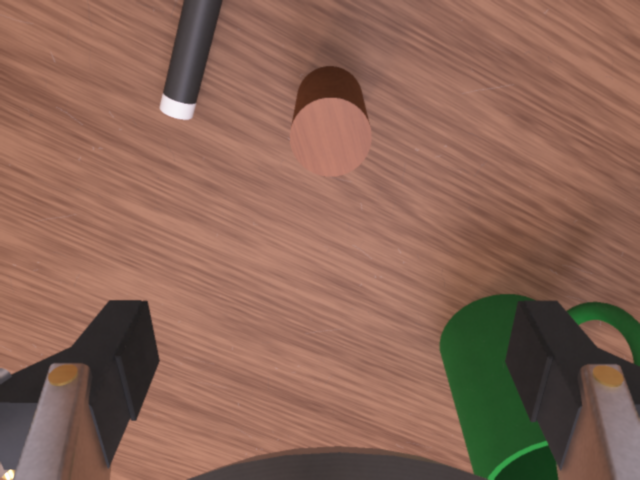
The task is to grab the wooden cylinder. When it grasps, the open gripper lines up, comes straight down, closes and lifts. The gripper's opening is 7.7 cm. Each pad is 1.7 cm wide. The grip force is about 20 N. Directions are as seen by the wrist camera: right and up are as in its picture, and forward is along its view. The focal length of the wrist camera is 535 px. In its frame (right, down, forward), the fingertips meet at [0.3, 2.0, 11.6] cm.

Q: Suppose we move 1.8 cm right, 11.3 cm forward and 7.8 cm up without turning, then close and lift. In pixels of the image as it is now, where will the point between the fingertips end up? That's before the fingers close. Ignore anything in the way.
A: [368, 103]

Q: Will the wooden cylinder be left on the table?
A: No
